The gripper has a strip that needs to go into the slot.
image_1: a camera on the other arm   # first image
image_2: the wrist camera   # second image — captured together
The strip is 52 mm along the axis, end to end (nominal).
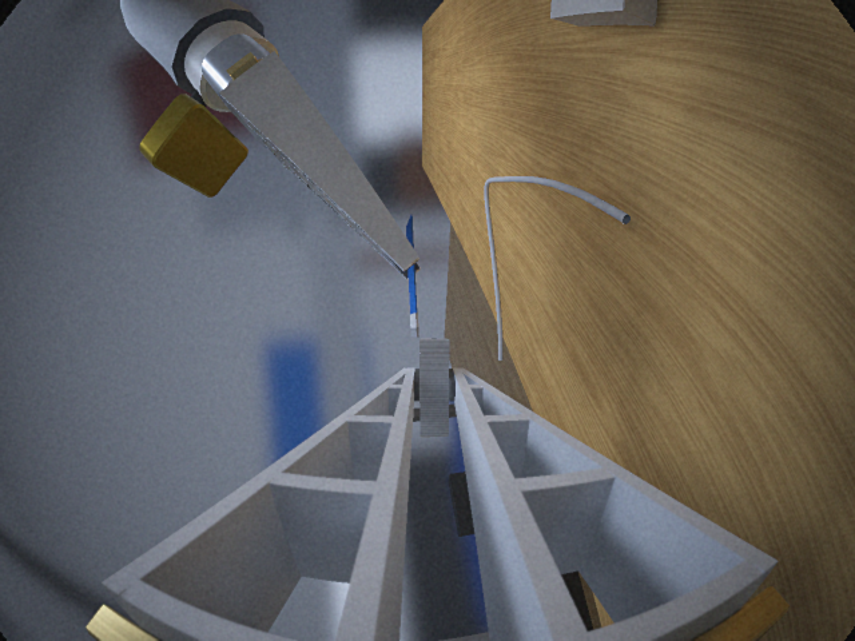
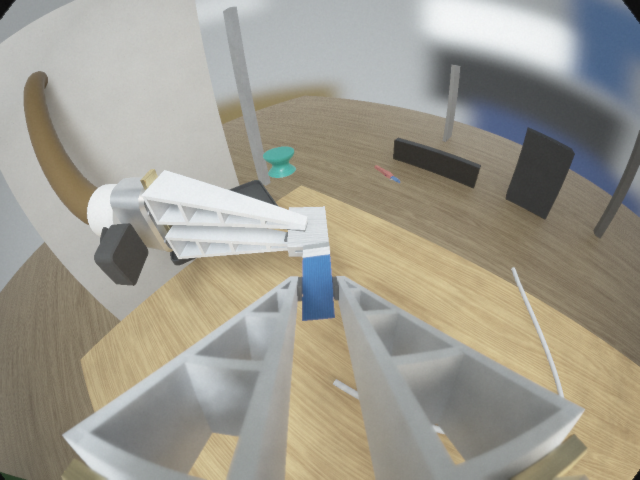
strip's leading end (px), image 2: [316, 244]
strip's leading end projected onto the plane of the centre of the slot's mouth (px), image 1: [414, 338]
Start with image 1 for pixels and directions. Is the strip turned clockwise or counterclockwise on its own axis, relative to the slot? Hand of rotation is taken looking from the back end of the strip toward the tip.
counterclockwise
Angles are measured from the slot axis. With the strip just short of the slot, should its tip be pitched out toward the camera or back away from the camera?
Out toward the camera
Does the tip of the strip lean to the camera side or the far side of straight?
It leans to the far side, by 1.5°.
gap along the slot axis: 0.08 cm
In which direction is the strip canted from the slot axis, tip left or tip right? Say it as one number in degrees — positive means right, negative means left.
3.1
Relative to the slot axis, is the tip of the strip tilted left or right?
right
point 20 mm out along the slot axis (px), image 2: [309, 276]
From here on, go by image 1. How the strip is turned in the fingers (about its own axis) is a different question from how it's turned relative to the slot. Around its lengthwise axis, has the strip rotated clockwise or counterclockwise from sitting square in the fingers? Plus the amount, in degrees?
counterclockwise, 10.6°
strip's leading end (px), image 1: [414, 336]
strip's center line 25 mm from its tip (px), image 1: [411, 279]
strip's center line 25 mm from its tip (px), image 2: [317, 276]
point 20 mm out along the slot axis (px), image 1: [433, 291]
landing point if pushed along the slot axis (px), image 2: [315, 243]
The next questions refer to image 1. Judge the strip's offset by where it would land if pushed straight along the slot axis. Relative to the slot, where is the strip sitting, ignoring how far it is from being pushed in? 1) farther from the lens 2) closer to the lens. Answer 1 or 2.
1
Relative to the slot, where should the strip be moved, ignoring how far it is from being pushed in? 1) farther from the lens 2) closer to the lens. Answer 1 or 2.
2
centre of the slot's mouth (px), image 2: [308, 251]
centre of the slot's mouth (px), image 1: [433, 338]
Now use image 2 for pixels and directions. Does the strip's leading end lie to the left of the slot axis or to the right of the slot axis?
right
